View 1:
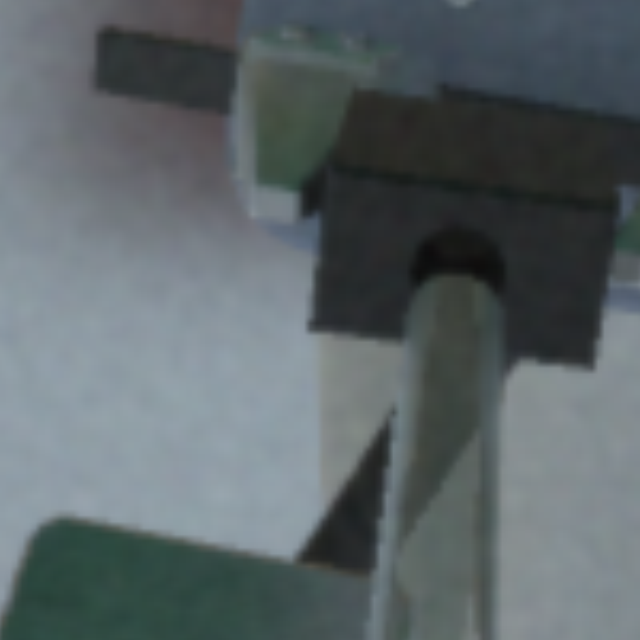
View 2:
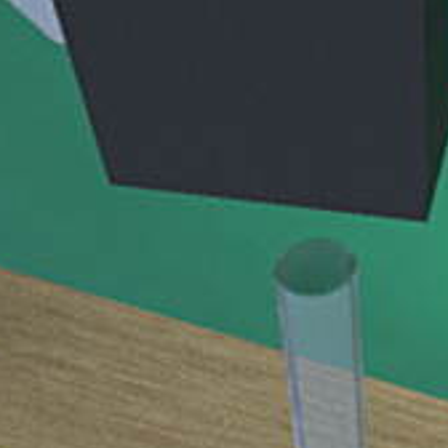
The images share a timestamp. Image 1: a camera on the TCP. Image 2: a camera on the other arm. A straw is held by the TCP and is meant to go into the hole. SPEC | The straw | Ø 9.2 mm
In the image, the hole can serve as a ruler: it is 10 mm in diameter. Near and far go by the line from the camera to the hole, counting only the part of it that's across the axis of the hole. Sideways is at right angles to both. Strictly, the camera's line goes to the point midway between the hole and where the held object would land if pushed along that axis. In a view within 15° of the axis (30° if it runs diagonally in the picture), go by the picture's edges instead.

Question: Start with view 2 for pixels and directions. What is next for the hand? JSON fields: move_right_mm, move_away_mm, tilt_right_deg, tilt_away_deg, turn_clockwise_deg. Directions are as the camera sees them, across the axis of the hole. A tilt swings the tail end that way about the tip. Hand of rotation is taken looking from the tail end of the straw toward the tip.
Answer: {"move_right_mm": 0.0, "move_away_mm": 0.0, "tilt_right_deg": 1, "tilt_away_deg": 3, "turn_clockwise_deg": 0}
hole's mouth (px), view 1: (458, 272)
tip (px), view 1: (455, 320)
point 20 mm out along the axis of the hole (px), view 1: (454, 317)
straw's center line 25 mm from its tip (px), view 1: (449, 402)
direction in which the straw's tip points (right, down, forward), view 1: [0.00, -0.38, 0.92]
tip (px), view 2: (315, 266)
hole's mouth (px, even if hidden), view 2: (301, 148)
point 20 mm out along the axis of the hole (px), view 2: (315, 261)
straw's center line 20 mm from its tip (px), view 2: (324, 364)
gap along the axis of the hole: 21 mm
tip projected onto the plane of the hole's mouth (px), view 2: (300, 149)
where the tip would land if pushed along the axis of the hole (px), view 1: (458, 273)
